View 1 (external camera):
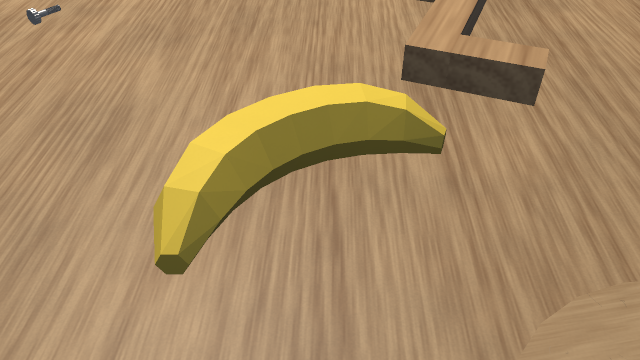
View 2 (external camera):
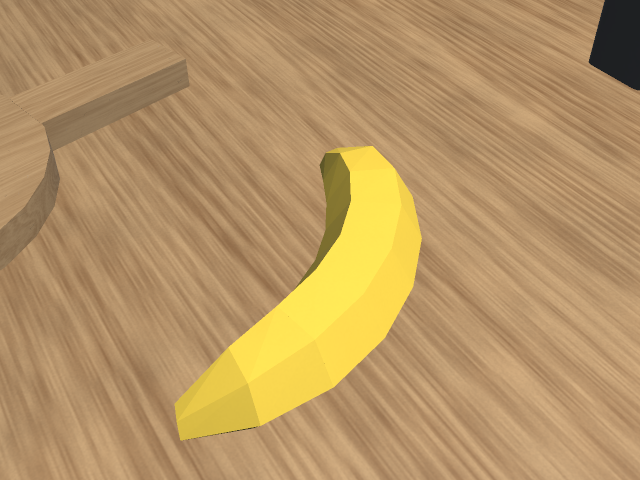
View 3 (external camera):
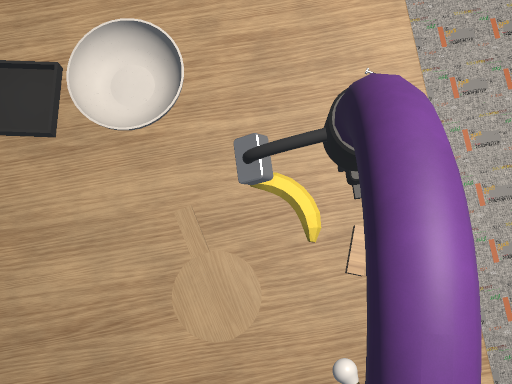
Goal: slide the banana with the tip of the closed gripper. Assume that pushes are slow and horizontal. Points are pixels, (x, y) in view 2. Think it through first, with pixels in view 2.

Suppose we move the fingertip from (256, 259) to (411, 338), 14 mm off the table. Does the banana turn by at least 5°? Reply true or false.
Center of mass: (340, 269)
Looking along the push, its line passes 12 mm right of the center of mass.
Pushing on the right turns it counterclockwise.
Answer: true
